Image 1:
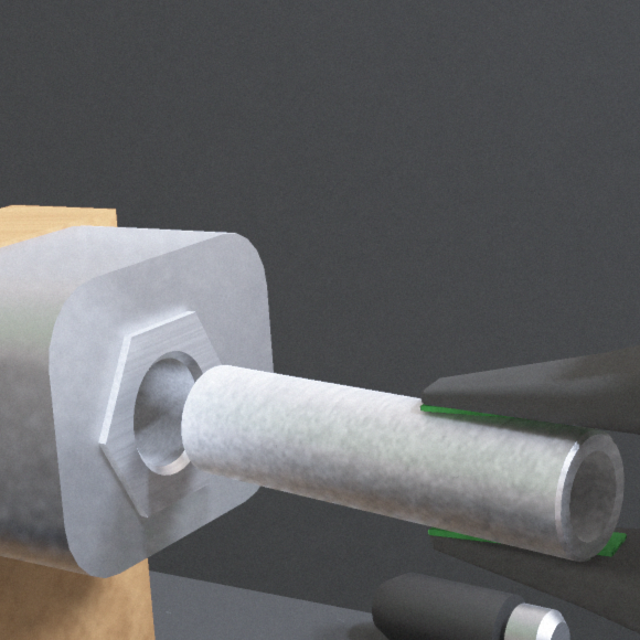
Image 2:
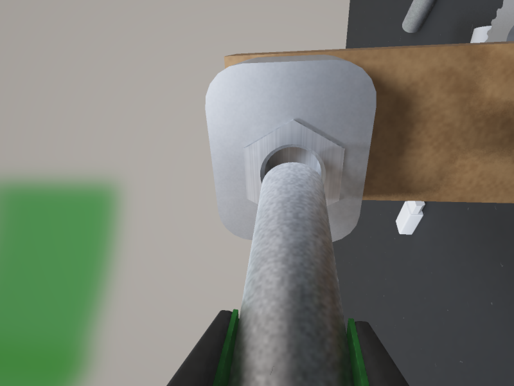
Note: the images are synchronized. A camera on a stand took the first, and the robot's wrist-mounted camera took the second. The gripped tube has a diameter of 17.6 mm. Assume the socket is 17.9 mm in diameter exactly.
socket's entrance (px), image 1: (172, 412)
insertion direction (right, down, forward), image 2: [0.12, -0.47, 0.87]
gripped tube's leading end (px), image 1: (219, 419)
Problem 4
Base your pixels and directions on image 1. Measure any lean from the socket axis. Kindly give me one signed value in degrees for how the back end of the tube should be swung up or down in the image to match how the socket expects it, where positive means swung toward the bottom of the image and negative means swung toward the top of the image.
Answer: -2.9°
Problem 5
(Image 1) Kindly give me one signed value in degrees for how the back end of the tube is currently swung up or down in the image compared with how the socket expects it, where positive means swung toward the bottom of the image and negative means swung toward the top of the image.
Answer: +2.9°
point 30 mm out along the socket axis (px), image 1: (328, 434)
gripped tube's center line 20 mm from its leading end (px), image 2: (291, 239)
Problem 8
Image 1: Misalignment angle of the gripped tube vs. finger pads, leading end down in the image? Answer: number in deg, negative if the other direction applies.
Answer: -0.8
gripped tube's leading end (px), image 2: (292, 189)
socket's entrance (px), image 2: (292, 175)
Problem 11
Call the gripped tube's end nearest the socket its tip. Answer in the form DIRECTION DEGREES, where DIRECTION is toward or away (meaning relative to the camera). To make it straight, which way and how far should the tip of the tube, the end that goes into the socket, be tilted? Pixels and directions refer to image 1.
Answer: toward 6.5
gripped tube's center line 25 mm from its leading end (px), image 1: (342, 444)
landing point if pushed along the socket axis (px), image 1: (172, 413)
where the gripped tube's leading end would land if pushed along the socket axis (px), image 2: (292, 175)
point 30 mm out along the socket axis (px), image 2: (291, 232)
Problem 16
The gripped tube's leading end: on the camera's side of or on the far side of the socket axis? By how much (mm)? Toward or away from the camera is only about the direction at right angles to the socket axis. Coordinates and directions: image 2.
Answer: 0.0 mm
